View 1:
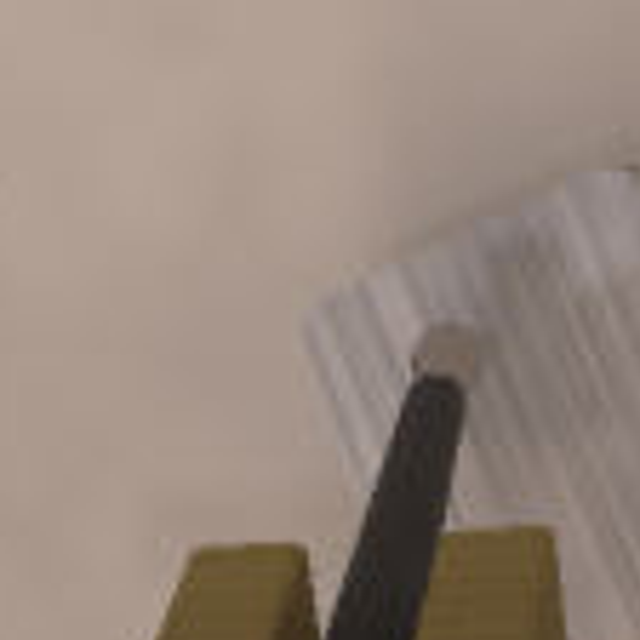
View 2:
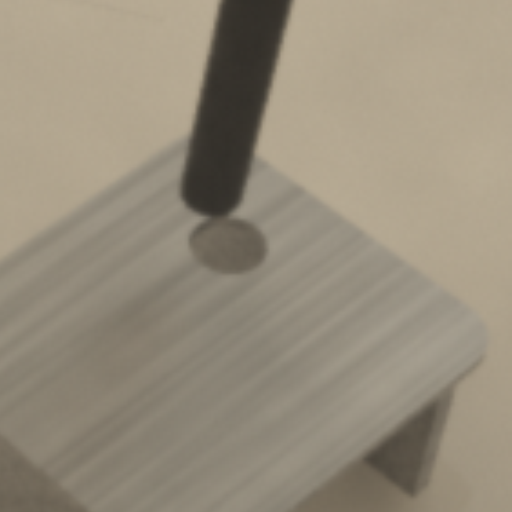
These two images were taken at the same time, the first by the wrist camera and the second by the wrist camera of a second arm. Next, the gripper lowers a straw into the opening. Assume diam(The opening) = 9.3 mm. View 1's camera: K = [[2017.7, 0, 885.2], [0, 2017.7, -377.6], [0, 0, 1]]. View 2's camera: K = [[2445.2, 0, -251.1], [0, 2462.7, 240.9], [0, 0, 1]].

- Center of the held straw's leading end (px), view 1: (434, 405)
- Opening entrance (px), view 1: (449, 360)
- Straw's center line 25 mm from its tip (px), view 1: (422, 451)
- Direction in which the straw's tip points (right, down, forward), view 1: [-0.17, 0.18, 0.97]
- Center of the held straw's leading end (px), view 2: (211, 191)
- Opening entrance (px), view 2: (228, 245)
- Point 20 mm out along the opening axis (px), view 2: (247, 124)
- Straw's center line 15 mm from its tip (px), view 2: (229, 112)
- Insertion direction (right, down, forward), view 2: [0.03, 0.68, 0.74]
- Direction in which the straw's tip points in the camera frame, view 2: [0.02, 0.56, 0.83]
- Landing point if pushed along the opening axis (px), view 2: (201, 254)
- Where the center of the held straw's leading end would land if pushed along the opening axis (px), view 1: (451, 390)
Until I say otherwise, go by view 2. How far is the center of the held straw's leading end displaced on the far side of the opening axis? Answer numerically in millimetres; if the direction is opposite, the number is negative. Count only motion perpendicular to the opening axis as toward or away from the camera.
-2
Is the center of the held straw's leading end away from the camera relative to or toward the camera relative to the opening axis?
Toward
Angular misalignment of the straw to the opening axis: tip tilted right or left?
Left
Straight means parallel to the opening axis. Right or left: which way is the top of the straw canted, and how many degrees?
Right, 3 degrees
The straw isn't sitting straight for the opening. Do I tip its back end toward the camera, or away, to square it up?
Away
